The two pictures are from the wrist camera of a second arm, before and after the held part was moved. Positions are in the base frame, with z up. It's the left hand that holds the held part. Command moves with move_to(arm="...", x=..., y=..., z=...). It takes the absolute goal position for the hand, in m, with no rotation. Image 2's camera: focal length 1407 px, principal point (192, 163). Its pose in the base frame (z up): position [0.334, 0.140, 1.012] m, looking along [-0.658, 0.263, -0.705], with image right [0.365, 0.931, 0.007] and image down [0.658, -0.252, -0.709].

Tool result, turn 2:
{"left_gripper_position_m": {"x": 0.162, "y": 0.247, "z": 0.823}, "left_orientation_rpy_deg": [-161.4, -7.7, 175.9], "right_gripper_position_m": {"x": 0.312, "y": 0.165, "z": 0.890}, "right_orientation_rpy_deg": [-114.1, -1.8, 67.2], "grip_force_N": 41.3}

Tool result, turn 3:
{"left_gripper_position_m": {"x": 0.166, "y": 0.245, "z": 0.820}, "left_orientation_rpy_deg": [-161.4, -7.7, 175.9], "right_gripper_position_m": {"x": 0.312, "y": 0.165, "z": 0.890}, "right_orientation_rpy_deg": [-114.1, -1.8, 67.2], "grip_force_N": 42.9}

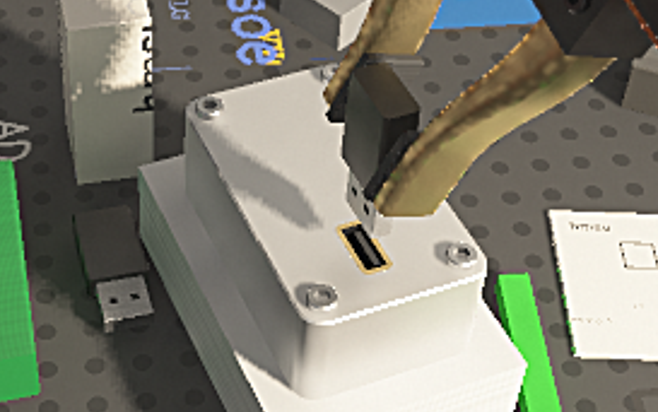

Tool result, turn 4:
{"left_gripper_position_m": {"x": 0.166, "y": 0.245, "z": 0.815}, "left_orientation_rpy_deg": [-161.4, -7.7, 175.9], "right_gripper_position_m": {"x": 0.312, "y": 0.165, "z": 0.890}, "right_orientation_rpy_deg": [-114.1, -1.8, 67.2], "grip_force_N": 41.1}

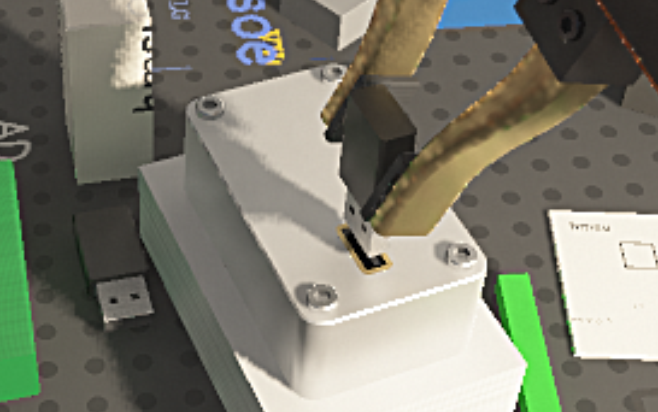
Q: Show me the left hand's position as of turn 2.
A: {"x": 0.162, "y": 0.247, "z": 0.823}
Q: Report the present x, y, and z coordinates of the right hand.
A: {"x": 0.312, "y": 0.165, "z": 0.890}
